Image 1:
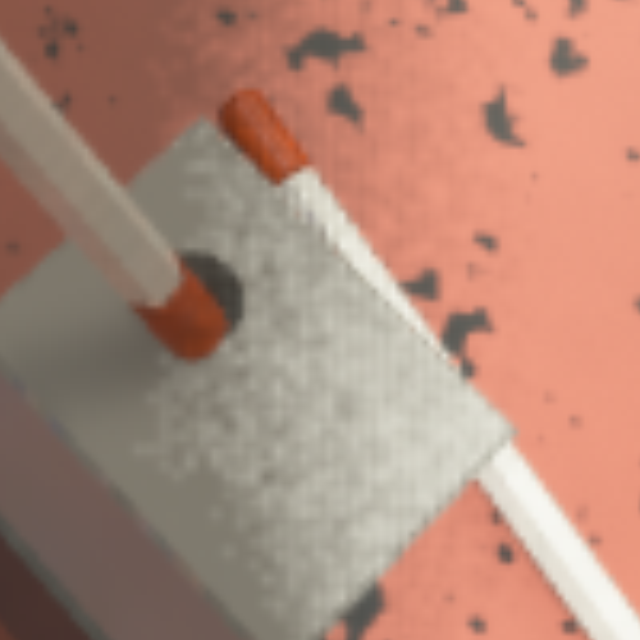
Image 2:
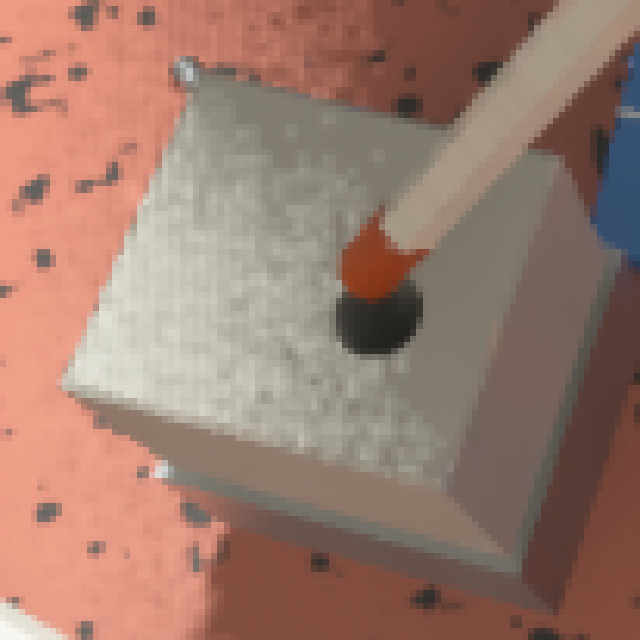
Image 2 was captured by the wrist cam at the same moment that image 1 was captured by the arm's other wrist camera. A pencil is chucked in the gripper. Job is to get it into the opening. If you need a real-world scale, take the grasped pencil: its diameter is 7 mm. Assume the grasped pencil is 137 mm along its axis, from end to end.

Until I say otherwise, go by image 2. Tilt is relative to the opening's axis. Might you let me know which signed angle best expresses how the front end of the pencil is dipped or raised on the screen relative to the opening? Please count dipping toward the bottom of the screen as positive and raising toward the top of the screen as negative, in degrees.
+8.7°

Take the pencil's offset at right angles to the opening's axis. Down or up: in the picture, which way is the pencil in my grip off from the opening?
up

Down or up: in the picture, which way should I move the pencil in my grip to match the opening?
down

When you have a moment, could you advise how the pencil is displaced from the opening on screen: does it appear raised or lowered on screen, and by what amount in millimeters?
Raised, 4.0 mm

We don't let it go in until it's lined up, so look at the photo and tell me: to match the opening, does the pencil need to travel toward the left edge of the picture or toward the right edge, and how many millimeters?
Toward the right edge, 1.5 mm

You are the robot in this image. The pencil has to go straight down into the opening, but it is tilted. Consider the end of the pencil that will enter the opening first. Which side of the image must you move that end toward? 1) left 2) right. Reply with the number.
2

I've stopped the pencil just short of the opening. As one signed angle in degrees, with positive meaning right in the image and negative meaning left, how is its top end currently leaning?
31.1°

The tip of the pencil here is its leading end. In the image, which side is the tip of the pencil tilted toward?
Left
